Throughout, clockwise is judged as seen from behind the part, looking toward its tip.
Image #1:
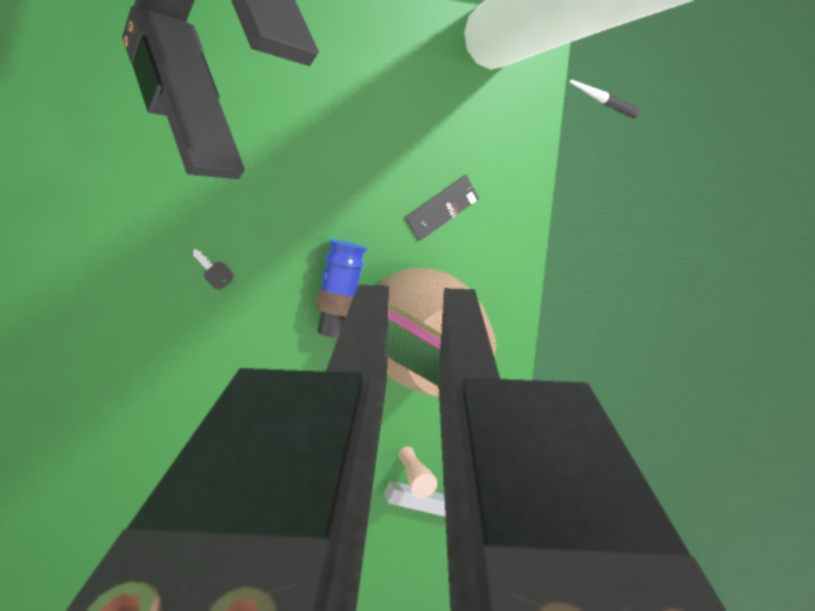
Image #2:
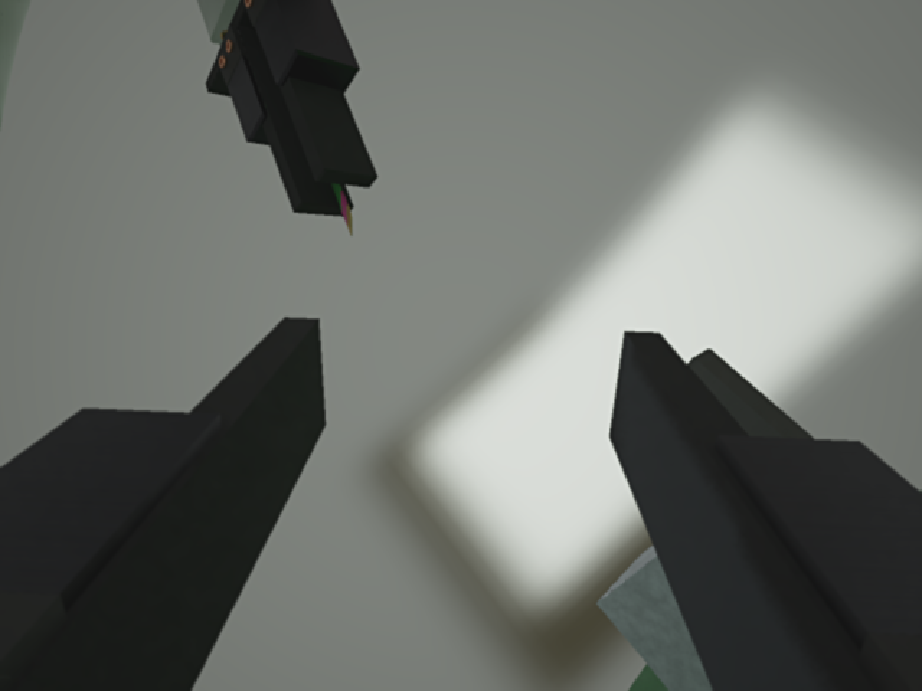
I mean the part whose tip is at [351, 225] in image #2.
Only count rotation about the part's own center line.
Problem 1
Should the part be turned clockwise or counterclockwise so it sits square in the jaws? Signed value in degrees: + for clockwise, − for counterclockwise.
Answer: -31
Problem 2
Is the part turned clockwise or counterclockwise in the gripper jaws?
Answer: Clockwise
